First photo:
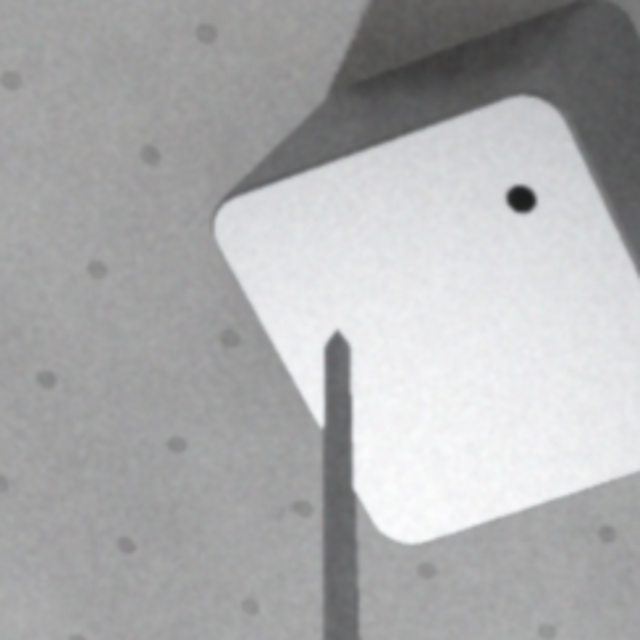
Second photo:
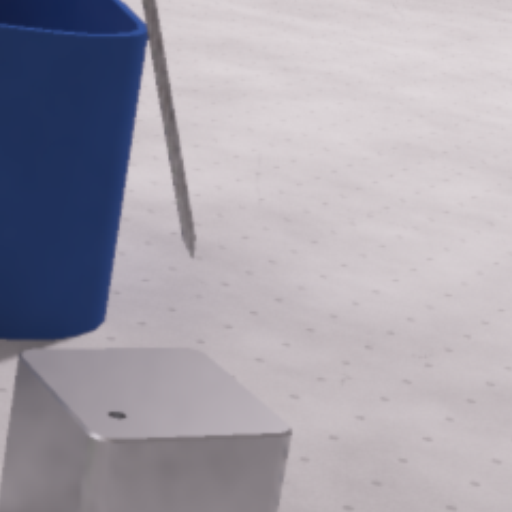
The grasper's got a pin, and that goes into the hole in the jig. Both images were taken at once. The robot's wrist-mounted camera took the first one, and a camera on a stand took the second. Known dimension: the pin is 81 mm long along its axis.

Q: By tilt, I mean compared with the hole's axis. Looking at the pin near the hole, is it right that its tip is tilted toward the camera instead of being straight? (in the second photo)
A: Yes
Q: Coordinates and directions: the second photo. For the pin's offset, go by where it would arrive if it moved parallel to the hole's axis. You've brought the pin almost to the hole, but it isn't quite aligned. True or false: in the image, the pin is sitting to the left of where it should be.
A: False
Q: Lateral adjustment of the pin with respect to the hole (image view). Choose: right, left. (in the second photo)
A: Left
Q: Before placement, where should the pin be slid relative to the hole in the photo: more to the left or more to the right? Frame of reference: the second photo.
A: It should be slid more to the left.
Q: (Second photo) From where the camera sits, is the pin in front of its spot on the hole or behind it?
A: behind
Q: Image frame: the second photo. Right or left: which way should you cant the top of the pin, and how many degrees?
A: Right, 18 degrees
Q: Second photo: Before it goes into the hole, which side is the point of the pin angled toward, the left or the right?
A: It's angled toward the right.
